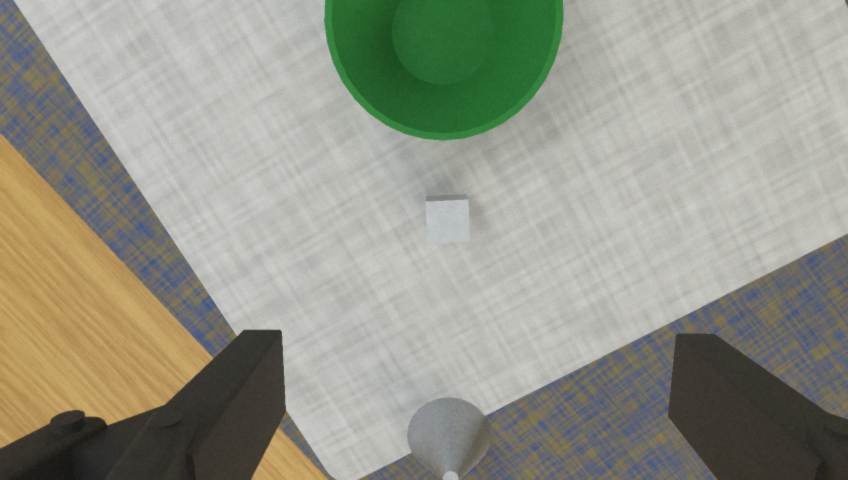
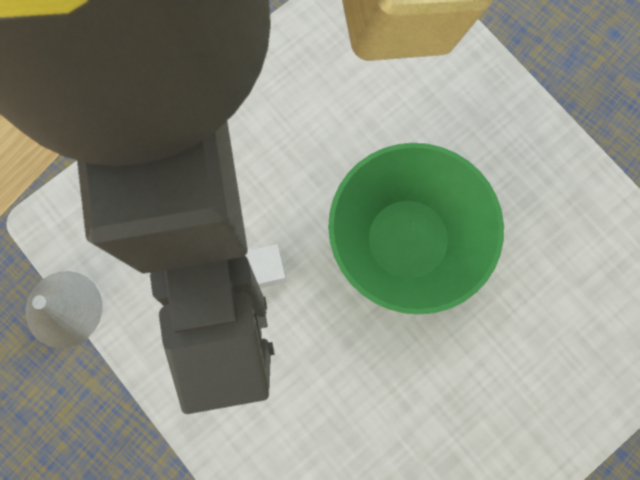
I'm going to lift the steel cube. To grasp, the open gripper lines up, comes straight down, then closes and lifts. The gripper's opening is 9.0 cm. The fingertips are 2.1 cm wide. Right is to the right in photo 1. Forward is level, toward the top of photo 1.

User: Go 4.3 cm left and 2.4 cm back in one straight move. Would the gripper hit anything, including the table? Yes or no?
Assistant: No
